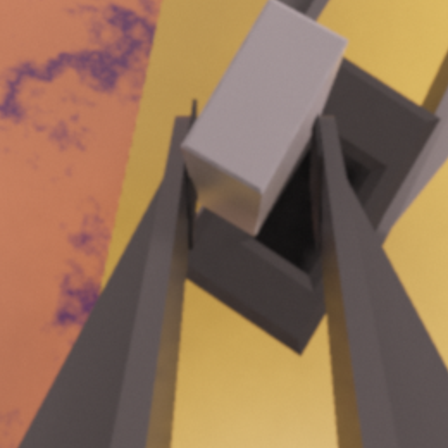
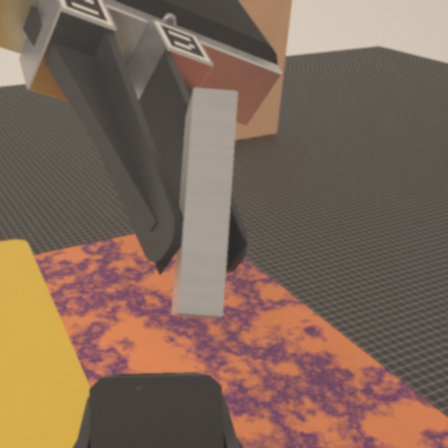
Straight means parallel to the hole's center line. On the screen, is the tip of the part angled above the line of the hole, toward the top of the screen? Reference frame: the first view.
No
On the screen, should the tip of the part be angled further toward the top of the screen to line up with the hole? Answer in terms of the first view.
Yes
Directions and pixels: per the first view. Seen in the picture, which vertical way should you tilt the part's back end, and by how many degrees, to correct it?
Down, 6°
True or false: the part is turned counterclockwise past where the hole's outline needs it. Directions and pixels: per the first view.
True
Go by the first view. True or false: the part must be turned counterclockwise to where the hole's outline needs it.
False
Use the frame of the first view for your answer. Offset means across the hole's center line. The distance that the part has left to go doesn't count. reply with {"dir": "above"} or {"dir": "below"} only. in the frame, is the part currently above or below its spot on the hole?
{"dir": "above"}
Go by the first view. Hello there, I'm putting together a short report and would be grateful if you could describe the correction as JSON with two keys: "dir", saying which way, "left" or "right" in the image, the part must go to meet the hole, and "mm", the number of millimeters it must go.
{"dir": "right", "mm": 10}
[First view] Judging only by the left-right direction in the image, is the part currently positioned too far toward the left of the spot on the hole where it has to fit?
Yes
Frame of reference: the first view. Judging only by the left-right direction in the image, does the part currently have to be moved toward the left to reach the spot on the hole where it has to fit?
No
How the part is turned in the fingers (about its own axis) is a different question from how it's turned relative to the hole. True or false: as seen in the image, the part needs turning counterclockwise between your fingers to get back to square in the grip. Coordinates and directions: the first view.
True
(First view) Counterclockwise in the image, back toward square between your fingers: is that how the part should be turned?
Yes
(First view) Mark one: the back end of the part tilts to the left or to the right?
left
